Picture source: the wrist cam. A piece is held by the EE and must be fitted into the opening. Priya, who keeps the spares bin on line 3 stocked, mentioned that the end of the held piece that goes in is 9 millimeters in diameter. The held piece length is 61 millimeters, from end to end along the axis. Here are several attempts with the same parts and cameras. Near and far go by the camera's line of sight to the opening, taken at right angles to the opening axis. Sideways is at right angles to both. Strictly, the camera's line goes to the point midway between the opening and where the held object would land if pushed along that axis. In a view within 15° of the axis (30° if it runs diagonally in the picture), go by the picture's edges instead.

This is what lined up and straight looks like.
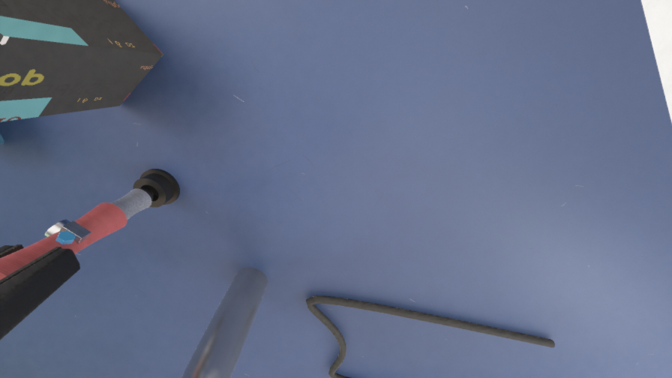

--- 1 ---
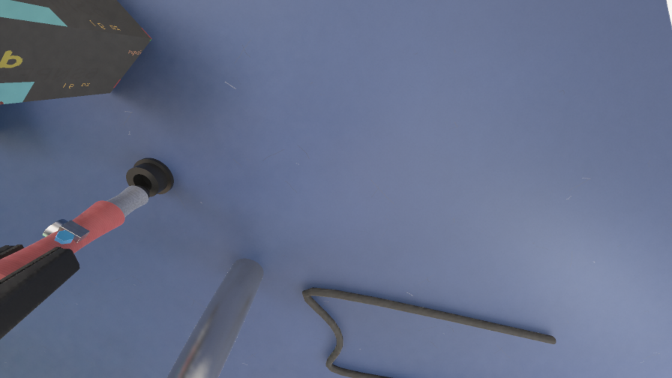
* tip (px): (145, 190)
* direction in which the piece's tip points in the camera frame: [0.03, -0.45, 0.89]
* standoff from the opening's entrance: 1 mm

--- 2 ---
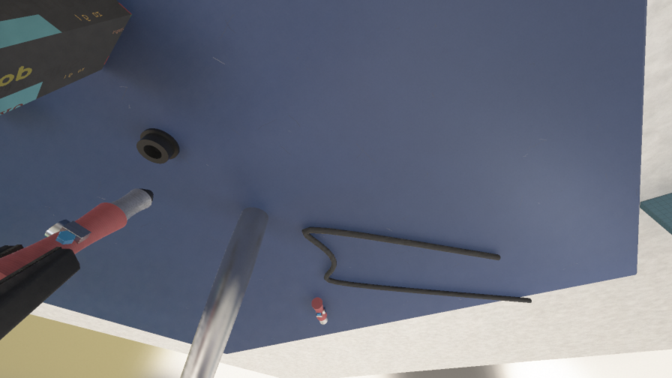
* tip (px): (149, 193)
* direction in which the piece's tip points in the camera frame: [0.06, -0.41, 0.91]
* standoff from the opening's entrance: 26 mm

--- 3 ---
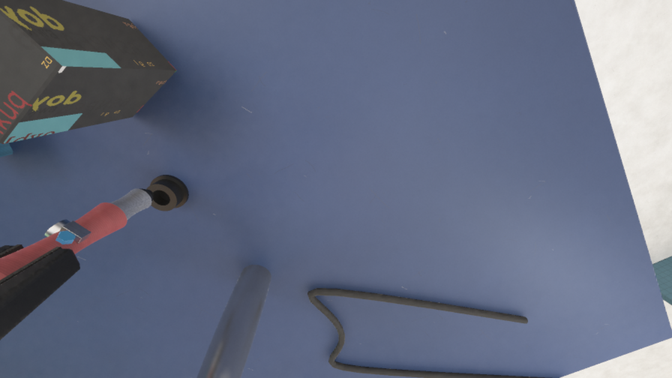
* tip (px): (149, 193)
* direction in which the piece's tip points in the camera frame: [0.06, -0.41, 0.91]
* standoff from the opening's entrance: 7 mm

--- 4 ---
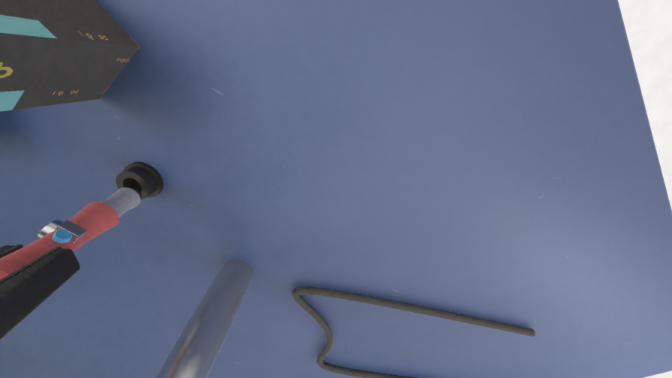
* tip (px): (136, 192)
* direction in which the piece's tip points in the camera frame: [-0.05, -0.42, 0.91]
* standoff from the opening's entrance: 3 mm

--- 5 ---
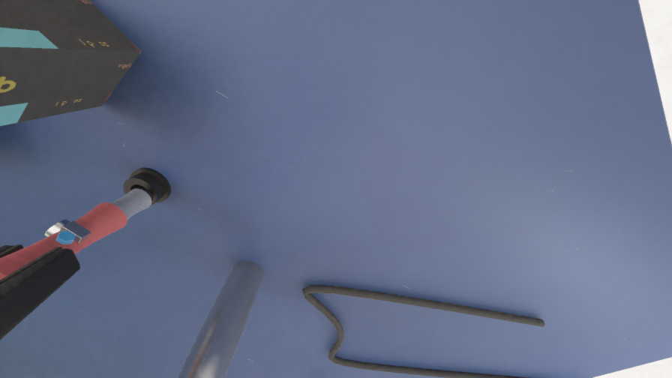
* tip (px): (149, 193)
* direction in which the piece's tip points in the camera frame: [0.06, -0.41, 0.91]
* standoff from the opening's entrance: 1 mm
